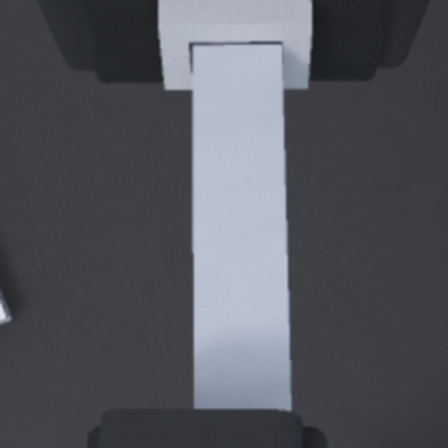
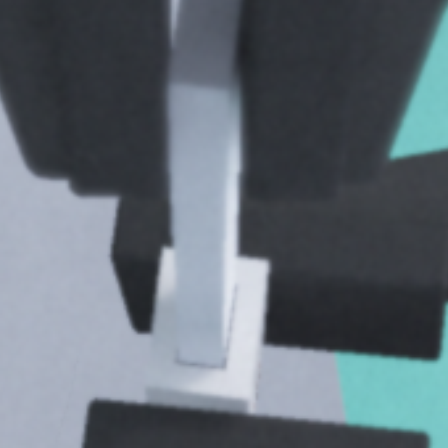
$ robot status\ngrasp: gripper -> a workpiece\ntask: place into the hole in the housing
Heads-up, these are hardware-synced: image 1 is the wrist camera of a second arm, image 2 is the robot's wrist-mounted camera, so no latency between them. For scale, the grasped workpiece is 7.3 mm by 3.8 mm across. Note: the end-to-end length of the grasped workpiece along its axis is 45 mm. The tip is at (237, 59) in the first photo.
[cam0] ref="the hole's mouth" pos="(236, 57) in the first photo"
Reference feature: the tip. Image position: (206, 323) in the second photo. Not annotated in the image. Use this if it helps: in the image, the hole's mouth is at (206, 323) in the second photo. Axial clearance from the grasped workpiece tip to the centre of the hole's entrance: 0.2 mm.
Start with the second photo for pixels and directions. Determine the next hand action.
It's lined up and straight, so push it straight in.
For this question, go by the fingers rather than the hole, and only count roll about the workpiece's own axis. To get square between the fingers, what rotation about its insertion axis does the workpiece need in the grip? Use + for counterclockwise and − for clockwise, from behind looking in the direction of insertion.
7°
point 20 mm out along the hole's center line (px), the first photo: (240, 274)
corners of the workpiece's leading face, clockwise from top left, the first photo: (192, 45), (281, 44), (280, 72), (194, 73)
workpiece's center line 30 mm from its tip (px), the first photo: (242, 393)
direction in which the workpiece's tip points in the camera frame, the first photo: [-0.02, -0.95, 0.30]
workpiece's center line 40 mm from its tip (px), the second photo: (205, 76)
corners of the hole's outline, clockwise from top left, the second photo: (187, 276), (237, 283), (226, 369), (175, 363)
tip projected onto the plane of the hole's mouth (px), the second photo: (206, 324)
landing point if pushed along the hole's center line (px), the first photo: (237, 57)
